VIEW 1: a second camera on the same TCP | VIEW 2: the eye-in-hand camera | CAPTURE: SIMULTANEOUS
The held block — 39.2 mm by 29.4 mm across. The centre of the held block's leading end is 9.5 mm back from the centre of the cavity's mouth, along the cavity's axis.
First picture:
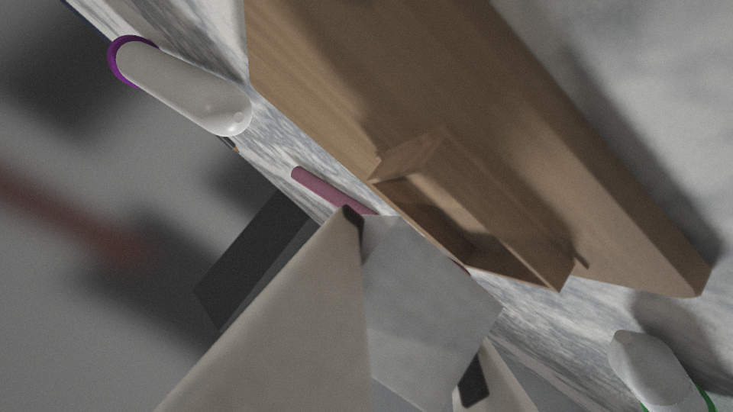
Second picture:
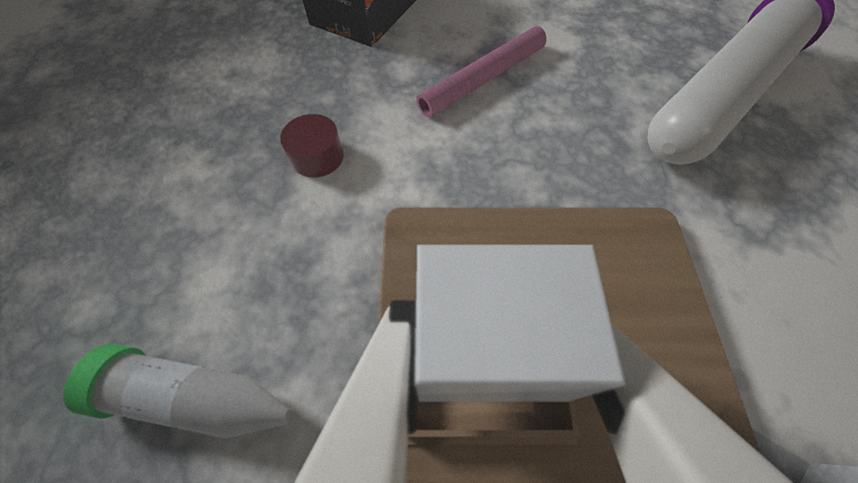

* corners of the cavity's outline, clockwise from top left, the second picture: (410, 304), (553, 304), (573, 430), (407, 430)
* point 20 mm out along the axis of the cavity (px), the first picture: (411, 286)
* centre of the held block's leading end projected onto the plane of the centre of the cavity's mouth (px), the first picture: (444, 229)
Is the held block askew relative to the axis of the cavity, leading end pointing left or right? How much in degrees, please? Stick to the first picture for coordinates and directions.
0°
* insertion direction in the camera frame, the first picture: [0.59, -0.78, 0.20]
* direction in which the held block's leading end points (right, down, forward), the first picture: [0.59, -0.78, 0.20]
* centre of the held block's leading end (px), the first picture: (426, 254)
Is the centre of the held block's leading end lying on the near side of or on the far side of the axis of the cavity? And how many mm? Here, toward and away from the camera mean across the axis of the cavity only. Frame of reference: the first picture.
far side, 2.8 mm
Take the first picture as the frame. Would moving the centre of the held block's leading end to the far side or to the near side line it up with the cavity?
near side
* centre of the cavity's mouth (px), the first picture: (449, 229)
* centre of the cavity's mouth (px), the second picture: (486, 362)
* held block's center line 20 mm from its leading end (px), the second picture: (501, 326)
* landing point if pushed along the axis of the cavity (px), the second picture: (484, 352)
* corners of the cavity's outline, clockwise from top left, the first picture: (370, 183), (424, 171), (550, 288), (464, 265)
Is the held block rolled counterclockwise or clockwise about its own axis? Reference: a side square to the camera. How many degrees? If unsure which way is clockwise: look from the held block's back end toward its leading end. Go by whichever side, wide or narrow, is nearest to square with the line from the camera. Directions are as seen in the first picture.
clockwise, 28°
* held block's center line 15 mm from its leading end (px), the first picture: (397, 297)
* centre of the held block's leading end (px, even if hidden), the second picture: (489, 345)
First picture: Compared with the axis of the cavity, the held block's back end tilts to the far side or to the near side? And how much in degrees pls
0°
